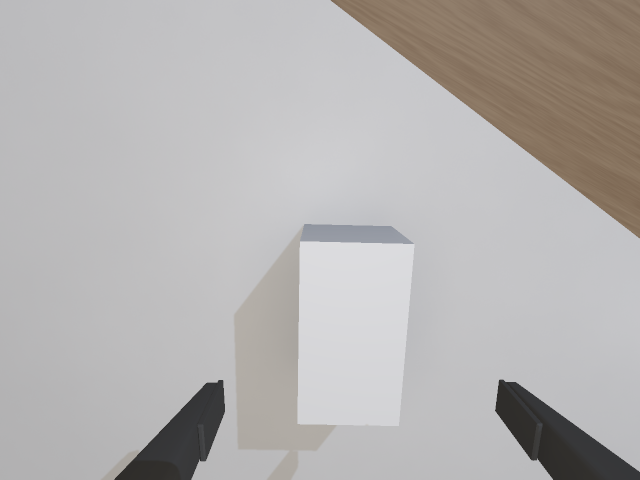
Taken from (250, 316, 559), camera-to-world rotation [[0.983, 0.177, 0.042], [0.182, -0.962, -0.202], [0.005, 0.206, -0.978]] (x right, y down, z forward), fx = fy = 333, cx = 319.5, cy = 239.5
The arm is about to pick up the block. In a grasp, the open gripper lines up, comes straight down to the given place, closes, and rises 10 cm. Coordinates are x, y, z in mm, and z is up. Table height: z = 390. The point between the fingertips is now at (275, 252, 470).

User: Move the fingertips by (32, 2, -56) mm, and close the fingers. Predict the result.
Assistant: A finger hits the block on the way in.

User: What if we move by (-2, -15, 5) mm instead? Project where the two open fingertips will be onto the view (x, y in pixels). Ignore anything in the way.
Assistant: (206, 449) and (483, 448)

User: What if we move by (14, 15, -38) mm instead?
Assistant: (287, 306) and (490, 306)

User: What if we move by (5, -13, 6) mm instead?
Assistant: (228, 450) and (508, 449)

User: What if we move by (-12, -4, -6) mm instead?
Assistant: (191, 388) and (447, 387)

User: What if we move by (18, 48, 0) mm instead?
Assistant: (311, 256) and (608, 256)

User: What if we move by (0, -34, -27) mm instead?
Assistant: (232, 425) and (437, 424)

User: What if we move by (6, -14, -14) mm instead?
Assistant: (247, 406) and (481, 405)
